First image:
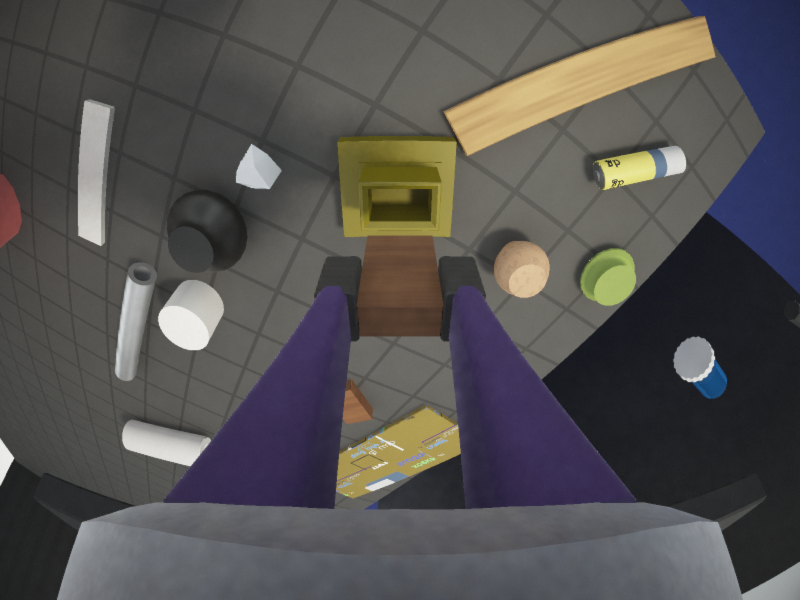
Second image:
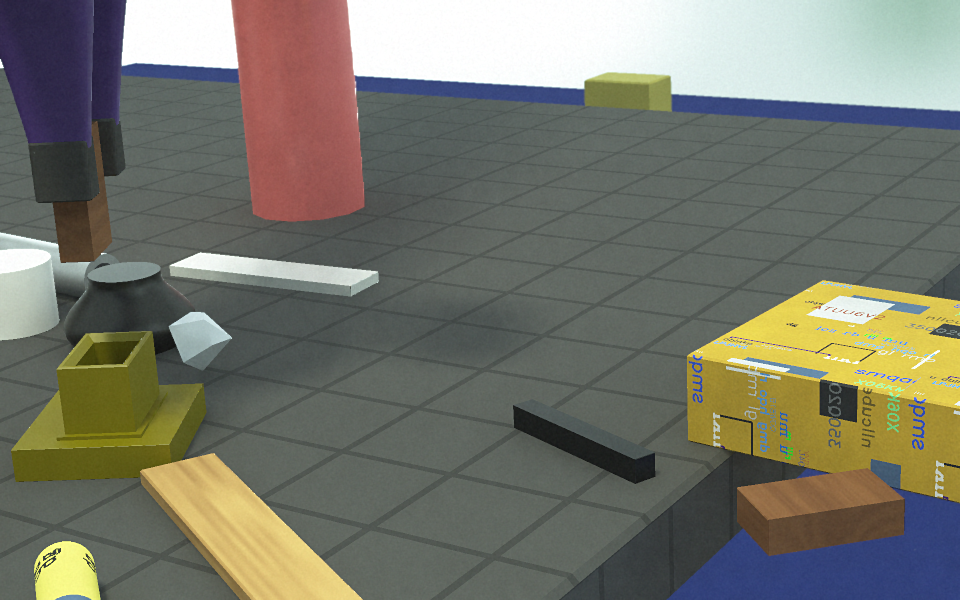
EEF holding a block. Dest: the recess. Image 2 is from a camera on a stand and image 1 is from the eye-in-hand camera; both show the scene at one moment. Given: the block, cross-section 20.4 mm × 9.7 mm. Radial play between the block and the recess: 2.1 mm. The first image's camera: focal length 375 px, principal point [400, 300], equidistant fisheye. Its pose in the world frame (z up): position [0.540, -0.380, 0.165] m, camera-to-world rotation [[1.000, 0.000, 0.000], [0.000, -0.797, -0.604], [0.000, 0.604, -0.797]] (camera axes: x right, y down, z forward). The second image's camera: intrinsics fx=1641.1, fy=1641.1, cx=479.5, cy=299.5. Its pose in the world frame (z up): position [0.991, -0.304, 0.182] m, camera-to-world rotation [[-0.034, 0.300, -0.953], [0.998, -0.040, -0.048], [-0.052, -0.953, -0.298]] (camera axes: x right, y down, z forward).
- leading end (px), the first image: [399, 248]
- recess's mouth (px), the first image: [400, 207]
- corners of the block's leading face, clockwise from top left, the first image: [367, 235], [432, 235], [431, 261], [368, 261]
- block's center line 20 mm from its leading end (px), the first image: [399, 284]
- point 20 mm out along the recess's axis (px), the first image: [400, 230]
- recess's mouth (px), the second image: [105, 348]
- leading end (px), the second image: [87, 252]
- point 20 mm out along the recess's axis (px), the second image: [97, 283]
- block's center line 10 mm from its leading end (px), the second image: [82, 218]
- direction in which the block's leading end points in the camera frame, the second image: [0.05, 0.95, 0.30]
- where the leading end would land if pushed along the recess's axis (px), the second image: [99, 348]
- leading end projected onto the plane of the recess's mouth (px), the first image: [399, 211]
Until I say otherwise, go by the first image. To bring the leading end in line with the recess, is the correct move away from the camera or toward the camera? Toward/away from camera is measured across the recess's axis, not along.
toward
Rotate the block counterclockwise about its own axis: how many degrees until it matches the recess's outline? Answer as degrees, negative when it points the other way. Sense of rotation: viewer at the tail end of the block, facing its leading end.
0.0
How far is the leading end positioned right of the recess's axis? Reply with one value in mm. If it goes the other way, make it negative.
0.0
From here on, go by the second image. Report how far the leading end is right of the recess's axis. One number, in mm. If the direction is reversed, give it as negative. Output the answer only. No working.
-1.8
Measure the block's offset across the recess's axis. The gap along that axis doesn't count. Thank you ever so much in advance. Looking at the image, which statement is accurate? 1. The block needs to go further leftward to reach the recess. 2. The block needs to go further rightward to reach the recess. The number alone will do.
2
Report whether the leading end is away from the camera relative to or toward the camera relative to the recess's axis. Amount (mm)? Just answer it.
0.6 mm away
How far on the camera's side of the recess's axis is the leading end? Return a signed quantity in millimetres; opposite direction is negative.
-0.6
